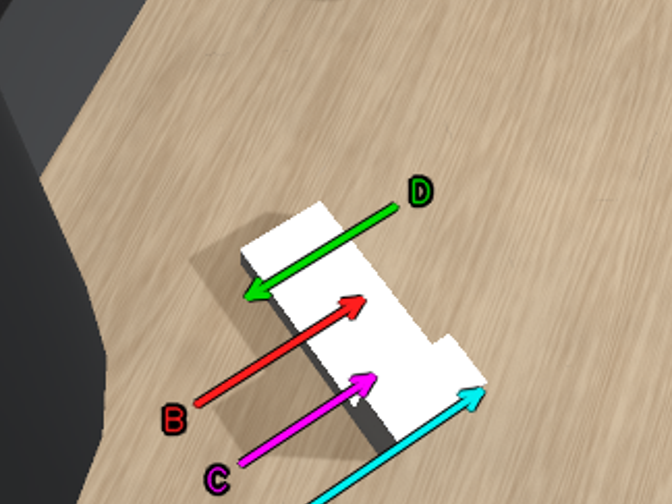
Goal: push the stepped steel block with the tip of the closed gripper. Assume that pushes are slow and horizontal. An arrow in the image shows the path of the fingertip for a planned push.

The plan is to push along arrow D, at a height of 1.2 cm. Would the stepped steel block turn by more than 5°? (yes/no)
yes
